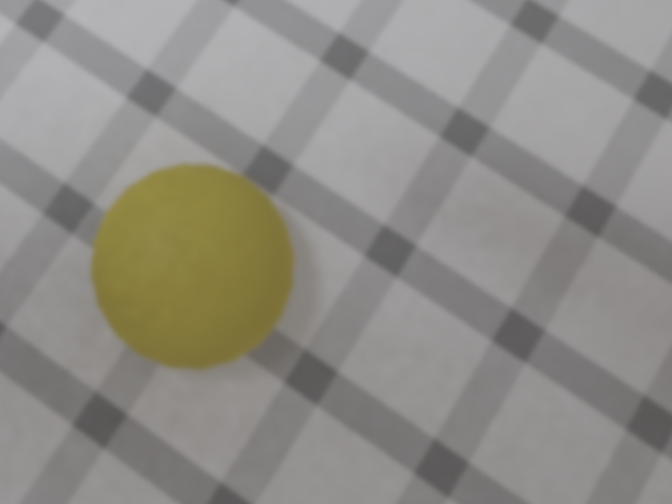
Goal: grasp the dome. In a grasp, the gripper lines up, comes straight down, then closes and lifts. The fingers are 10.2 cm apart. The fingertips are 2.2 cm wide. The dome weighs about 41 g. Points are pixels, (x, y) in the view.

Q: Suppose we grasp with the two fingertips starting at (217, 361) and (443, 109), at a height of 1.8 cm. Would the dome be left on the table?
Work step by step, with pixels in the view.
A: Way in: a finger hits the dome at (184, 335).
Answer: Yes.
